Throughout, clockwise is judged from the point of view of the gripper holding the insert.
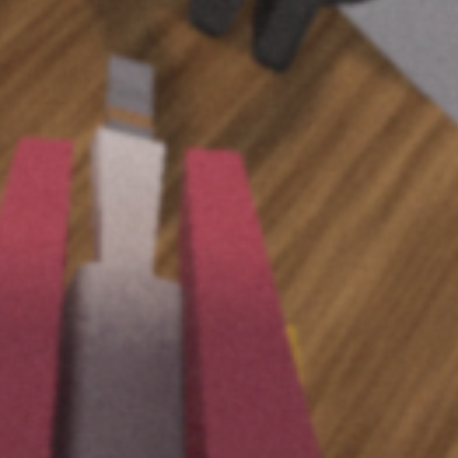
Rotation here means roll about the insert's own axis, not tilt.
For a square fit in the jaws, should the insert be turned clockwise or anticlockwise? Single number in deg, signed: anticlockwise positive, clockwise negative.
+16
